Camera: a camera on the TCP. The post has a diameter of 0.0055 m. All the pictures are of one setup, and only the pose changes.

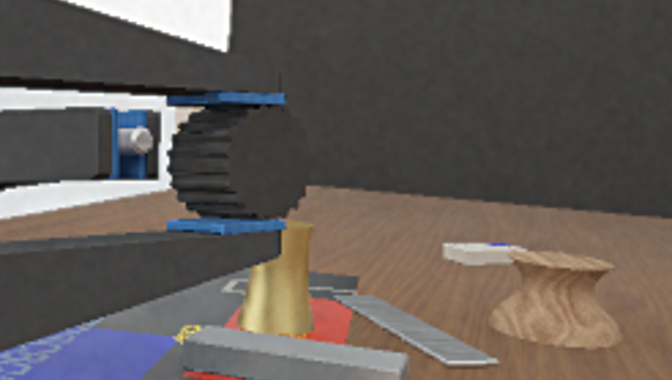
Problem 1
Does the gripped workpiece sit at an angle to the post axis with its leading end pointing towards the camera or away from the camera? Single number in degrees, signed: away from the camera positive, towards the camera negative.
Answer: 0

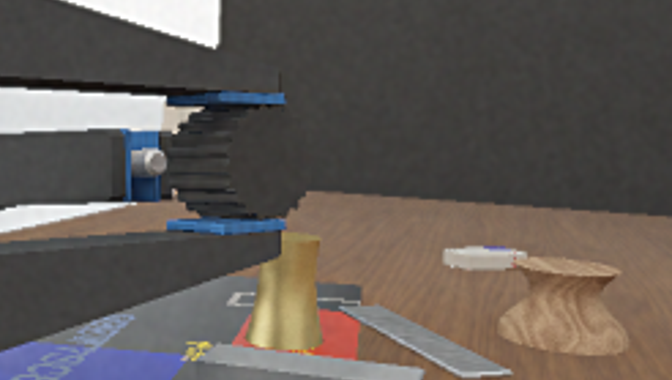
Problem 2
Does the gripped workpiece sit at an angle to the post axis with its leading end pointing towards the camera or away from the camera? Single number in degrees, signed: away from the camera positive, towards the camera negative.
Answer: 1

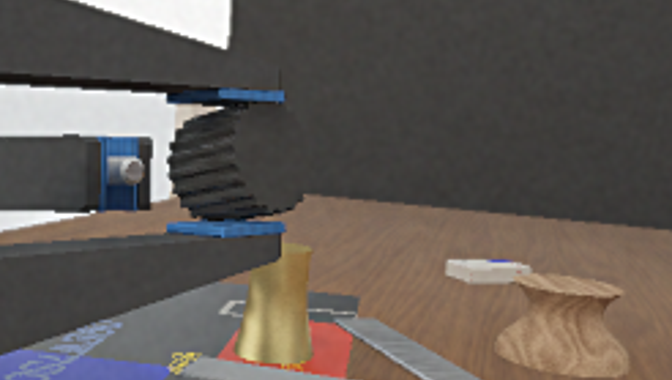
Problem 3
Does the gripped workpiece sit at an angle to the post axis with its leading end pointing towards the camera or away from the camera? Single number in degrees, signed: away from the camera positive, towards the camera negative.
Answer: -5
